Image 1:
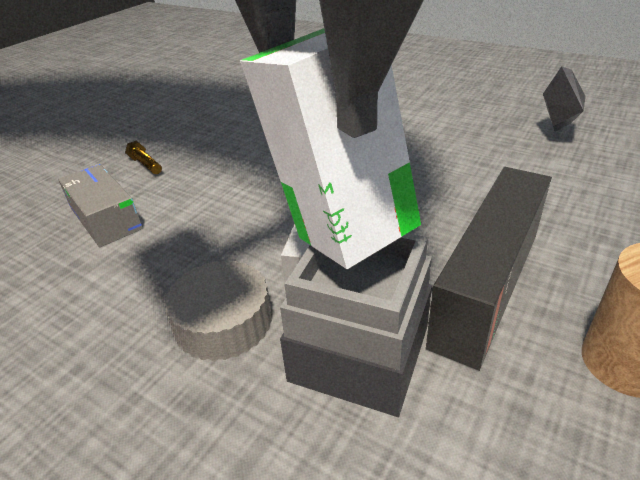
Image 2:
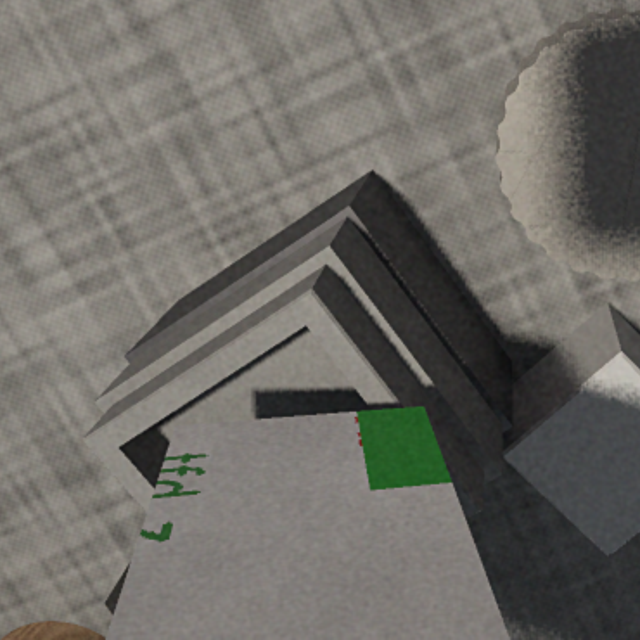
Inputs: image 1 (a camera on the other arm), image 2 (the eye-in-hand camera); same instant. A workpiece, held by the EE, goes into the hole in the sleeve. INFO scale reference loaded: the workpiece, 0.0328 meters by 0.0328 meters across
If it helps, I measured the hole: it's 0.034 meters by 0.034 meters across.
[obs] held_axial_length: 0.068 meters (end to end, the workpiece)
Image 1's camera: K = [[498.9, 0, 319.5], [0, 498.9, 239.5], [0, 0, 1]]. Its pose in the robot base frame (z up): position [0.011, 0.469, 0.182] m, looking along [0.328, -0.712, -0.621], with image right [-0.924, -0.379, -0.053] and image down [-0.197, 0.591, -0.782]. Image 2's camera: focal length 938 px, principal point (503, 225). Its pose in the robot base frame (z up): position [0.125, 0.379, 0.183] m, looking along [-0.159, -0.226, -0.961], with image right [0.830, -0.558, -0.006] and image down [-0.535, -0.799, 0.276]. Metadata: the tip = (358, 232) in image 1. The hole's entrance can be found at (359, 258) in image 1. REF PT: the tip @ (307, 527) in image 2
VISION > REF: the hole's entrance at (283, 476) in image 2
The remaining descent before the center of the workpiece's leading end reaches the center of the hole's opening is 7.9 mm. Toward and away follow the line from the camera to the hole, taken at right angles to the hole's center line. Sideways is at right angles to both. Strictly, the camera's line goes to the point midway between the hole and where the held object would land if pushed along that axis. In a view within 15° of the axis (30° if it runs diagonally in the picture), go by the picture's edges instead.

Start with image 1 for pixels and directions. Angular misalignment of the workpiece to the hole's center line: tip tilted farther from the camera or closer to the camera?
closer
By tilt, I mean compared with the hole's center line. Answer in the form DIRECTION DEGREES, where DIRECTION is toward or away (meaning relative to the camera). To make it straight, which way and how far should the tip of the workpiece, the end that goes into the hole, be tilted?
away 7
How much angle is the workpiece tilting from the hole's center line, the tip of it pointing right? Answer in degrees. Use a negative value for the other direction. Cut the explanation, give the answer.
+12
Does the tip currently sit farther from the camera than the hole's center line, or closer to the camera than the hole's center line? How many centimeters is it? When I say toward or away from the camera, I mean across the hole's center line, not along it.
farther, 0.6 cm
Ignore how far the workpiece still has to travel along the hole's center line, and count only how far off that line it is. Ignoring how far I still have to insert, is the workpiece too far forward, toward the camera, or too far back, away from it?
It's too far back.
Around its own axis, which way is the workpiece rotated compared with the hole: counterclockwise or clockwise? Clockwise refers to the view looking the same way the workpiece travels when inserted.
clockwise
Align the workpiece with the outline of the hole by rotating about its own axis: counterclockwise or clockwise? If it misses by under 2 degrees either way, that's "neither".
counterclockwise
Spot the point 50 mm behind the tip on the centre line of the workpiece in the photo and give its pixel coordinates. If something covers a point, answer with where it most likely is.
(323, 100)
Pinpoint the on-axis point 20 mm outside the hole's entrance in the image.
(359, 214)
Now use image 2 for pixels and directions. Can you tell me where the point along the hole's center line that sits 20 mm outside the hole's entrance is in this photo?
(246, 561)
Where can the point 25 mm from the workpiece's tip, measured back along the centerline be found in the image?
(310, 634)
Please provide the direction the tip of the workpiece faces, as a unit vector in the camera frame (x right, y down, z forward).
[-0.21, -0.17, 0.96]
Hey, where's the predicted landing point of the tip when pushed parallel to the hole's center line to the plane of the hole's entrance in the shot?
(318, 496)
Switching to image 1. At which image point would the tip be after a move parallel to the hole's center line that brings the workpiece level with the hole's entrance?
(358, 248)
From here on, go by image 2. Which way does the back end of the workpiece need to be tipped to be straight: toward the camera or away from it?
The back end needs to be tipped away from the camera.
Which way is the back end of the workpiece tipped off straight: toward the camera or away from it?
The back end is tipped toward the camera.
